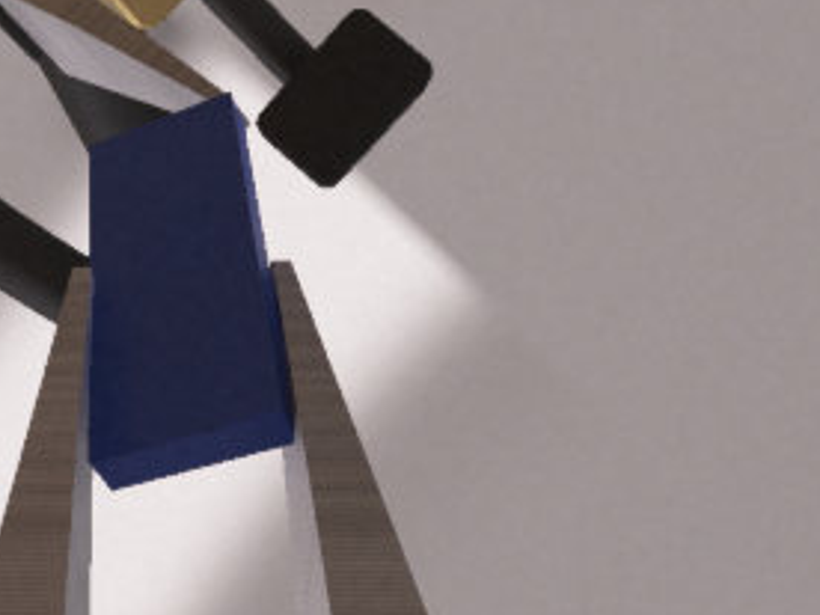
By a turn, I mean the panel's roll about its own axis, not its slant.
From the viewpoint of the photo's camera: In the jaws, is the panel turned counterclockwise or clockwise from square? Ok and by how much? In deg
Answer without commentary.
Counterclockwise, 21 degrees
